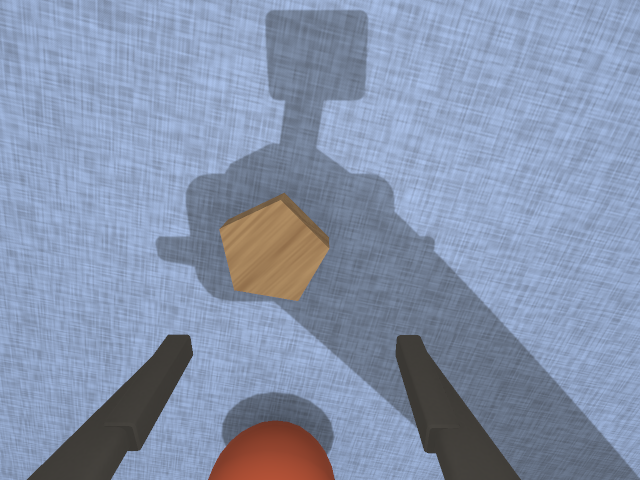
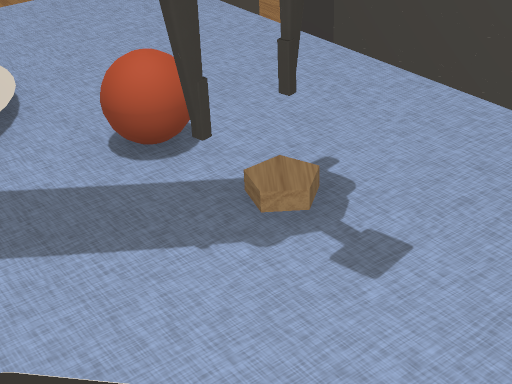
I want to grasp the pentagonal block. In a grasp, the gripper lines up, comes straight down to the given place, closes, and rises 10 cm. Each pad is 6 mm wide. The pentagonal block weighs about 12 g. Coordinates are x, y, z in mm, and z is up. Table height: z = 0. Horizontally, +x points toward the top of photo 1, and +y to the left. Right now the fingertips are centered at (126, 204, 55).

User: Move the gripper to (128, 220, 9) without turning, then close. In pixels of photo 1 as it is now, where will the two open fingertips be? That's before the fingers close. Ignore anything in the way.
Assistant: (193, 279) and (340, 279)

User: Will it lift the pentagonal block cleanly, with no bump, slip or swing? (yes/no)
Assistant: yes

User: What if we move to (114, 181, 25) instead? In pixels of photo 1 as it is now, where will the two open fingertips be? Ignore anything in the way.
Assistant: (277, 324) and (434, 324)

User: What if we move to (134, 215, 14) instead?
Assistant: (199, 270) and (352, 270)
